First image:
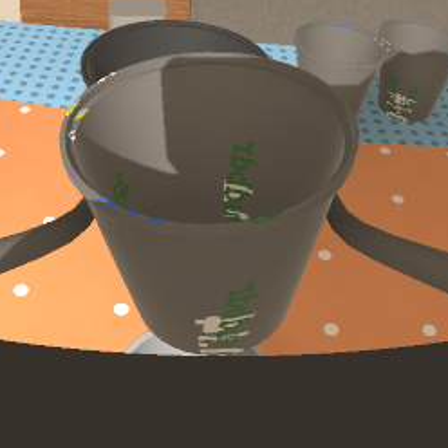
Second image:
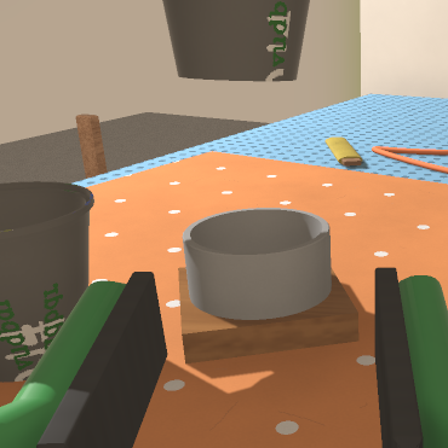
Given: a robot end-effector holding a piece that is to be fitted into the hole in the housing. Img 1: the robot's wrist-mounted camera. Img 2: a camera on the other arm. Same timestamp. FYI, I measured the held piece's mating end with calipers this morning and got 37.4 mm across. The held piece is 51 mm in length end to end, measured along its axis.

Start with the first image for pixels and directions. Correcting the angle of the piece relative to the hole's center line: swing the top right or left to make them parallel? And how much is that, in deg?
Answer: Right, 5°

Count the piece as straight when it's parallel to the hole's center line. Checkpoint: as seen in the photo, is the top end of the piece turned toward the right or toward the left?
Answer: left

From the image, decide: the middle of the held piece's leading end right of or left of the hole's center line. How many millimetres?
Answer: Right, 1.6 mm

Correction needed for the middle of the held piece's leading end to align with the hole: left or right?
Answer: Left

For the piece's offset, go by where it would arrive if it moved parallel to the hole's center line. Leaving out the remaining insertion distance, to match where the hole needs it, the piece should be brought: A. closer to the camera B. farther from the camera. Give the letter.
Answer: B

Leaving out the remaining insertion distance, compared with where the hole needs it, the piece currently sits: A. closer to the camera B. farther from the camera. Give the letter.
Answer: A
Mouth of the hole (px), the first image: (196, 384)
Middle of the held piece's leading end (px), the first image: (213, 292)
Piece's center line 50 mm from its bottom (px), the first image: (208, 128)
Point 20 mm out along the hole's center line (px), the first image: (200, 351)
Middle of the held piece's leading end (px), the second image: (238, 77)
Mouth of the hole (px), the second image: (256, 229)
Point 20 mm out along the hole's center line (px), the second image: (252, 173)
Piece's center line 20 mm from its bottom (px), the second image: (237, 11)
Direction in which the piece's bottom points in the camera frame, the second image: [-0.03, 0.95, 0.32]
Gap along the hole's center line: 51.4 mm
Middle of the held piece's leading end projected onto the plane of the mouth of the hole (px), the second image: (249, 229)
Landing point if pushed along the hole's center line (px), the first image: (200, 390)
